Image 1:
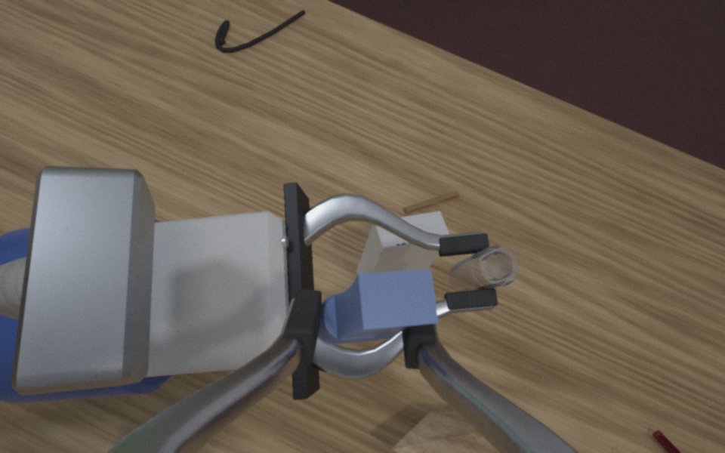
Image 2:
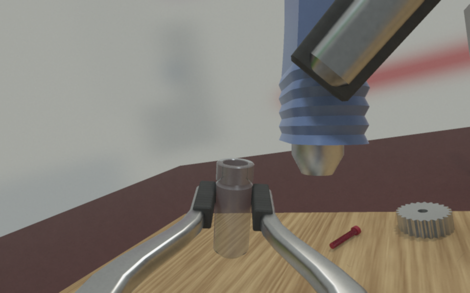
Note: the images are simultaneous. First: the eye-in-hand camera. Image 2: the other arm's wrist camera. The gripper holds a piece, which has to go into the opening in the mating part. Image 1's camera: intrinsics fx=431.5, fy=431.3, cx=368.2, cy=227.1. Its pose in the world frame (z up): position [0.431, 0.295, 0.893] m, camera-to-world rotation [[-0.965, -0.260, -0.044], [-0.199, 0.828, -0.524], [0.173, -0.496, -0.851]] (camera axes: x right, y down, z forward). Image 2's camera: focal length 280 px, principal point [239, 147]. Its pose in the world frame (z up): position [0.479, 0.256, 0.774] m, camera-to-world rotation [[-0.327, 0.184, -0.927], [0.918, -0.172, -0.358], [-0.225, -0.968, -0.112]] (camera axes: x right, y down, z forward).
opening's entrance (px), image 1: [499, 265]
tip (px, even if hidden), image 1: [350, 322]
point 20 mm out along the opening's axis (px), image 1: [524, 256]
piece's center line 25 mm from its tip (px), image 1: [369, 312]
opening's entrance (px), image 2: [235, 162]
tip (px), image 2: [317, 173]
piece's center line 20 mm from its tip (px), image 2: [317, 72]
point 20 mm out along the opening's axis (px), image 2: [238, 114]
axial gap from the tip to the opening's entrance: 14.1 mm
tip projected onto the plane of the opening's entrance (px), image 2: [309, 237]
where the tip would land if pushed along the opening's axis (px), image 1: [347, 322]
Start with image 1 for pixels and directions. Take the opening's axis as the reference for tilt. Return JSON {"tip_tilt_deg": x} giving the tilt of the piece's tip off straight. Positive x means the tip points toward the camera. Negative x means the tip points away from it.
{"tip_tilt_deg": 8}
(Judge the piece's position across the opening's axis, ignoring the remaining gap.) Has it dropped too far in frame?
Yes
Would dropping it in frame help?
No
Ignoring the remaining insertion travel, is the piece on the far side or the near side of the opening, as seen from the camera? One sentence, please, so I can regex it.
It is on the near side.
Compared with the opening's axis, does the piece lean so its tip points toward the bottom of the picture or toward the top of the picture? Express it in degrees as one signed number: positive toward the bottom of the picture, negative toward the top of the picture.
2
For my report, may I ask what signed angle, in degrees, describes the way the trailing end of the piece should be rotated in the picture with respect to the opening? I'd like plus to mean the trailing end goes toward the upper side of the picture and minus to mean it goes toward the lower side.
-2°
